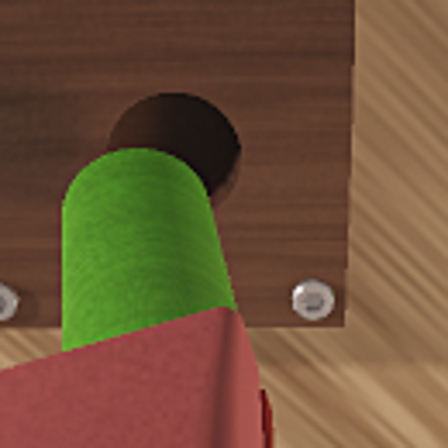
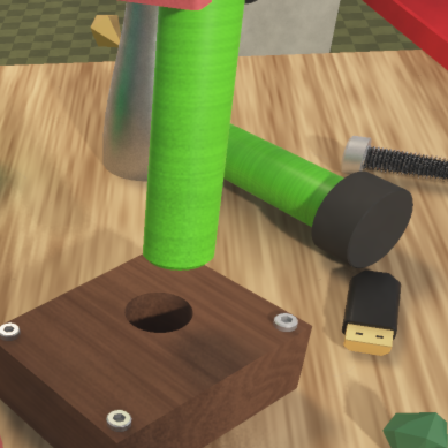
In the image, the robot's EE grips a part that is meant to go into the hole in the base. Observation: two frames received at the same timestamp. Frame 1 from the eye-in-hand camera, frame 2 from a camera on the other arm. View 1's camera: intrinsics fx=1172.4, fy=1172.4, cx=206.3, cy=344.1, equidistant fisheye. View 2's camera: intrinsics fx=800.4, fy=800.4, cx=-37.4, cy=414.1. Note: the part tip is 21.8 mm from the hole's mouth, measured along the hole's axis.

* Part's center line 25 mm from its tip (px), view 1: [147, 301]
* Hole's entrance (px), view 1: [173, 158]
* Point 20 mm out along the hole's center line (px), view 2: [162, 258]
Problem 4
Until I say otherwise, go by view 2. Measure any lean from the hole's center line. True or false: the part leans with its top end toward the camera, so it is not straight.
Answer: False
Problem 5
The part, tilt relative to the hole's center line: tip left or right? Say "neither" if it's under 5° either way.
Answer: neither
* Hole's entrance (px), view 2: [158, 311]
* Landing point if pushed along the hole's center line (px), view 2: [172, 316]
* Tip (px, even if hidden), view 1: [135, 211]
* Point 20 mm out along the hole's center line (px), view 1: [168, 197]
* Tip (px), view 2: [177, 257]
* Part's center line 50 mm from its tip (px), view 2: [194, 79]
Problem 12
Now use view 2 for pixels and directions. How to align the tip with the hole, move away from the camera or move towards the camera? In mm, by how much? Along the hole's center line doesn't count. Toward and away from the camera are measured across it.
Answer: Away, 2.1 mm
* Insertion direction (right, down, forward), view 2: [0.11, 0.71, 0.69]
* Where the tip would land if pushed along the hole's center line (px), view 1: [144, 167]
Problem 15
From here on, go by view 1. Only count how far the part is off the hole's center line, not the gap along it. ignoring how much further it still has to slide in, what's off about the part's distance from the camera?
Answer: it's too far
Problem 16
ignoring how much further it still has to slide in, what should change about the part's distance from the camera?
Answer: make it closer
